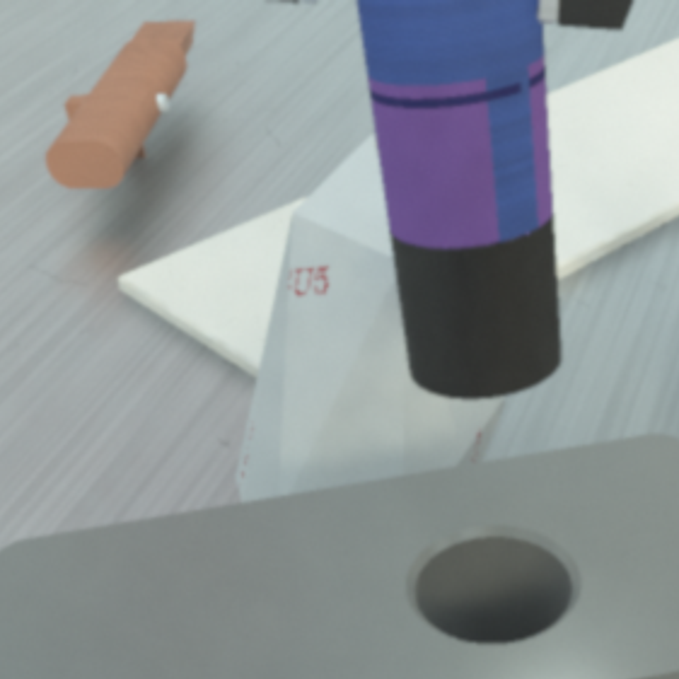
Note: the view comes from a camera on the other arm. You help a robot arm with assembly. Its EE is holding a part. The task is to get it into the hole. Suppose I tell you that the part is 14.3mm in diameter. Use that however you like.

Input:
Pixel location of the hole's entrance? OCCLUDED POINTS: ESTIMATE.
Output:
(492, 581)
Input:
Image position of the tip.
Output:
(485, 366)
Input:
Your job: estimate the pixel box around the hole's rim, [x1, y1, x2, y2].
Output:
[414, 530, 572, 637]
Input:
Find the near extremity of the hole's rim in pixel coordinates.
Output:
(494, 638)
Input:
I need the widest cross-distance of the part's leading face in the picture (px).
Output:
153
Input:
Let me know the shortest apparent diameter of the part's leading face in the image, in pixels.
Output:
67
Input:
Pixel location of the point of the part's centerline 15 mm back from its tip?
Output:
(469, 205)
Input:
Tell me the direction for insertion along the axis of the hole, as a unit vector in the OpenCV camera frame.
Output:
[0.05, 0.71, 0.70]
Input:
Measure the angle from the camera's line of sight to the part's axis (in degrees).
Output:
65
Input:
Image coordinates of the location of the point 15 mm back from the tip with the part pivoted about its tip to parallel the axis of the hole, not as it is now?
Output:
(481, 213)
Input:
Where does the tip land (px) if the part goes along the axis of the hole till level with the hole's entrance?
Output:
(490, 525)
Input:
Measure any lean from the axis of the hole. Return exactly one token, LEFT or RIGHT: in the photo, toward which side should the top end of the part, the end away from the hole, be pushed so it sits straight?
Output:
RIGHT
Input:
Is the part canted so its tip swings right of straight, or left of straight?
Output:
Right
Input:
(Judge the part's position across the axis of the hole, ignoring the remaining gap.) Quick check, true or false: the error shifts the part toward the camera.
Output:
False
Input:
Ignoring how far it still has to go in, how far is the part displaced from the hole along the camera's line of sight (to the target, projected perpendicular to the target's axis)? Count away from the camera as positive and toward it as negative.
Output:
+8.7 mm
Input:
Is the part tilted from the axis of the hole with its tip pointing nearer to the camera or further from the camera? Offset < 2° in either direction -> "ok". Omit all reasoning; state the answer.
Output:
nearer
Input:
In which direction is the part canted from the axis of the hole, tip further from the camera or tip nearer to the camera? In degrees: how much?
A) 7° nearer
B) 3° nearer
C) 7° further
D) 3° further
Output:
A
